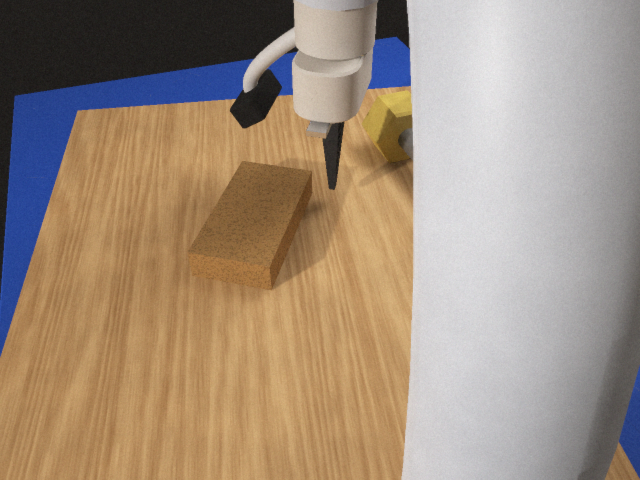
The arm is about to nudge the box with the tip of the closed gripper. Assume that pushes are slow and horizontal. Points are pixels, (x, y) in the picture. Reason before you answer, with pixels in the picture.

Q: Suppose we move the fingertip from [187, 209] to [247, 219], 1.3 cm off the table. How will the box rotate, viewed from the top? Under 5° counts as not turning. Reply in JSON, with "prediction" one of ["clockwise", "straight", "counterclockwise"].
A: Center of mass: [255, 220]
Looking along the push, its line passes 0.1 cm left of the center of mass.
That leaves almost no lever to turn it.
Answer: {"prediction": "straight"}
